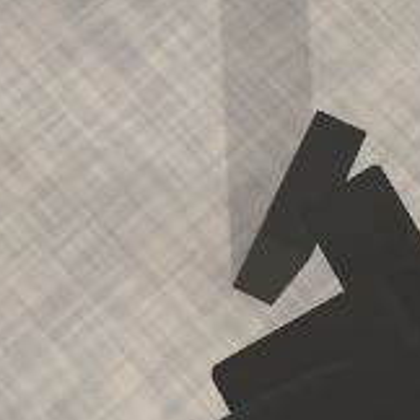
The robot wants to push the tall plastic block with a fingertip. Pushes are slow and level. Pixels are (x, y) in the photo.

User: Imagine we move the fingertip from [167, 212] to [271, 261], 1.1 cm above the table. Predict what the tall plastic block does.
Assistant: It slides, and turns counterclockwise by about 55° (seen from above).
